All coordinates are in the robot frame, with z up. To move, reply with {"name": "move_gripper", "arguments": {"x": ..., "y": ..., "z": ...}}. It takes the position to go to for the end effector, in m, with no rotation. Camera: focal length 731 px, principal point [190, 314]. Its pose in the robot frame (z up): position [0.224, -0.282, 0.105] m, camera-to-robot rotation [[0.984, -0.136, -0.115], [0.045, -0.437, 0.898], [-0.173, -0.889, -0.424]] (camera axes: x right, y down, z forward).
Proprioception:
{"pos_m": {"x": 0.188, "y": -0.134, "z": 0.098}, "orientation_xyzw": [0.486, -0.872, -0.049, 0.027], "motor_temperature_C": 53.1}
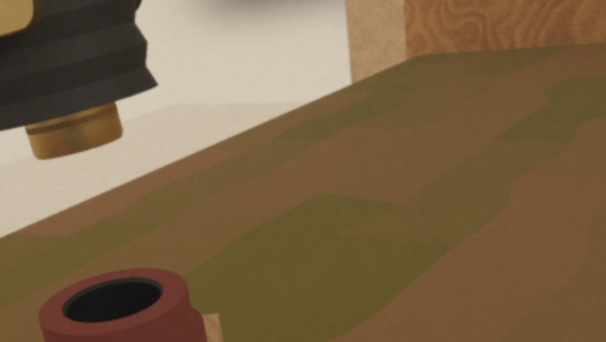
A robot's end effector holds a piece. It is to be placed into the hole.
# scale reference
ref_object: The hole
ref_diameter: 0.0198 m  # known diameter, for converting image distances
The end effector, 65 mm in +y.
{"name": "move_gripper", "arguments": {"x": 0.188, "y": -0.069, "z": 0.098}}

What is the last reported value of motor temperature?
53.1 C
